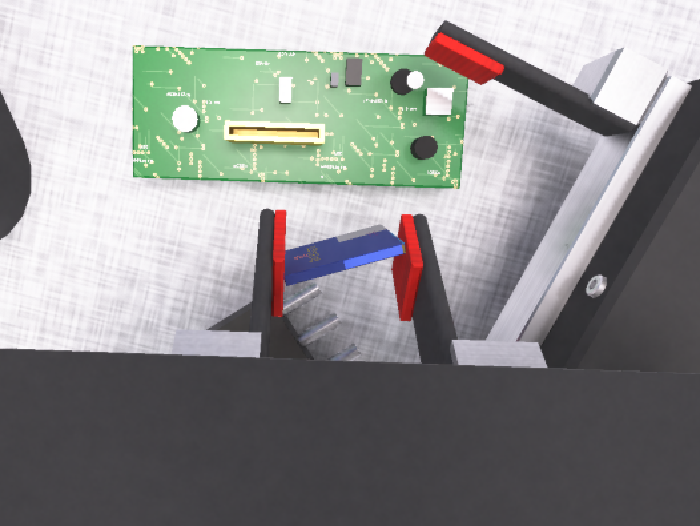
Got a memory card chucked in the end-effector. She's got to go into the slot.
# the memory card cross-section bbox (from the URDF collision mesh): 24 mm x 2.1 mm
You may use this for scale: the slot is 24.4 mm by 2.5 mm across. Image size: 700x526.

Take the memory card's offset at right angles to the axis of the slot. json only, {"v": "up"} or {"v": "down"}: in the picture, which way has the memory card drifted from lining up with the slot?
{"v": "down"}
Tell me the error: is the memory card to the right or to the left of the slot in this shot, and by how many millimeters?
To the right, 14.6 millimeters
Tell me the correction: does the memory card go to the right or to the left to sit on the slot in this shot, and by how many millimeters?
To the left, 14.6 millimeters
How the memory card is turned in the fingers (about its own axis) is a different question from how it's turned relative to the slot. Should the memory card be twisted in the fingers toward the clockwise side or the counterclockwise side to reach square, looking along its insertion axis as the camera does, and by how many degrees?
the clockwise side, 17.8 degrees
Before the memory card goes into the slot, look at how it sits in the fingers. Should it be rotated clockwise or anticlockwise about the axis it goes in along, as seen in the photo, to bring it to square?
It should be rotated clockwise.
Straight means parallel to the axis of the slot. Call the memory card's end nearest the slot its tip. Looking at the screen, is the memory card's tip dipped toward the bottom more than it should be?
No
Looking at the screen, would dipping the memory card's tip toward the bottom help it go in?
Yes
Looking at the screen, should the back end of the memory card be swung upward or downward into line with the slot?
upward
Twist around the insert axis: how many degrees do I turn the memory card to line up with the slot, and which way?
17.8°, clockwise
